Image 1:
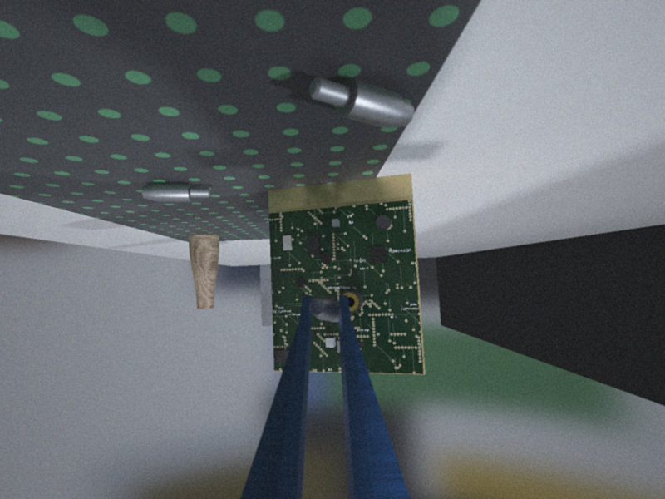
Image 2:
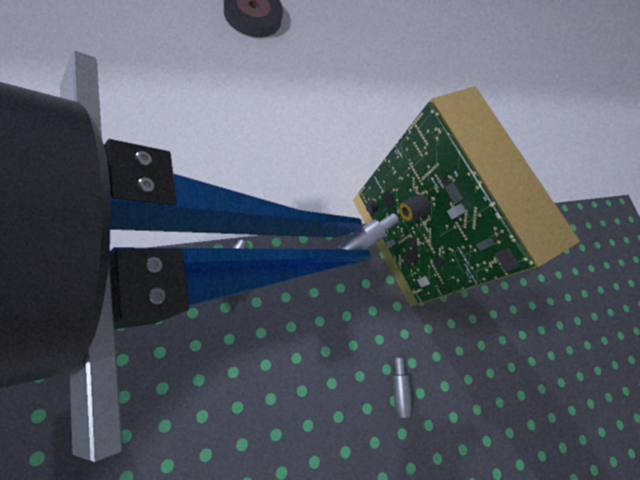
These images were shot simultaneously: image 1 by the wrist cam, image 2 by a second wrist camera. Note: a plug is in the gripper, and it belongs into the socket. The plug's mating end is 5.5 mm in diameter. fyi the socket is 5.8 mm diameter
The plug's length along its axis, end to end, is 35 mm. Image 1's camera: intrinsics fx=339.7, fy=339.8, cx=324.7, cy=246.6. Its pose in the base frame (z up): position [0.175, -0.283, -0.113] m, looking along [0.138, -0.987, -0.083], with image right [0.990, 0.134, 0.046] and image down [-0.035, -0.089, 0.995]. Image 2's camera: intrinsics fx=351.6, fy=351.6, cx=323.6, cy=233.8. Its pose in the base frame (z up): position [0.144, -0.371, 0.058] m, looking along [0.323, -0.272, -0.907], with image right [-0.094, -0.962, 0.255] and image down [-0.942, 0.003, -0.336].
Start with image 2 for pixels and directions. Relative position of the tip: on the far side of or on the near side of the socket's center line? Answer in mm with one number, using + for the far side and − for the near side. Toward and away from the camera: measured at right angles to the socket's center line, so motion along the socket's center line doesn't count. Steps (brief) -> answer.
Tip at (396, 217), socket at (405, 211)
Gap along the axis ≈ 9.7 mm
Pushed straight in, it lands at (411, 211)
Its miss has a component of 5.3 px to the near side
Scale that way ≈ 1.13 px/mm
Offset = 5.3 / 1.13 = 4.7 mm
Final answer: -4.7
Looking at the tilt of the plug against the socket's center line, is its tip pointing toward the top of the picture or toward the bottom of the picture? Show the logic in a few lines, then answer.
Tip at (396, 217)
30 mm back along its center line: (349, 248)
If it were straight, that would be at (347, 238)
The difference has a component of 9.9 px toward the bottom of the picture
At about 2.05 px/mm, that's 9.9 / 2.05 = 4.8 mm
Its back end leans asin(4.8 / 30) = 9° that way, so its tip points toward the top of the picture
Final answer: Up
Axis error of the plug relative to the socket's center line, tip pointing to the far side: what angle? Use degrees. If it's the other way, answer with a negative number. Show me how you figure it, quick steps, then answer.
If it were straight, the plug would be seen about 56° from end-on
It's seen about 66° from end-on
Its back end leans 66 - 56 = 10° to the far side, so its tip points to the near side
Final answer: -10
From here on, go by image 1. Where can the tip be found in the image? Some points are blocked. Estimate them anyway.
(343, 312)
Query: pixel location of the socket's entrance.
(349, 302)
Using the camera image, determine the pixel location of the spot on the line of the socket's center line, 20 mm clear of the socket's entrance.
(342, 305)
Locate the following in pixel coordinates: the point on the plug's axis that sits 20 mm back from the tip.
(329, 309)
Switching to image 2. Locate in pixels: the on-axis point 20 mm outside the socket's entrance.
(375, 224)
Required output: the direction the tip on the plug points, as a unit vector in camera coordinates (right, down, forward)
[0.83, -0.52, 0.22]
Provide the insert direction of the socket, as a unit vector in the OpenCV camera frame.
[0.86, -0.35, 0.37]
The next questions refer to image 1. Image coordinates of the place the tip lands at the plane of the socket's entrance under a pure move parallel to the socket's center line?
(346, 310)
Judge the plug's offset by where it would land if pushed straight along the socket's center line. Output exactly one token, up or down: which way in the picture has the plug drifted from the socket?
down
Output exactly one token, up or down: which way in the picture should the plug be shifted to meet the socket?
up
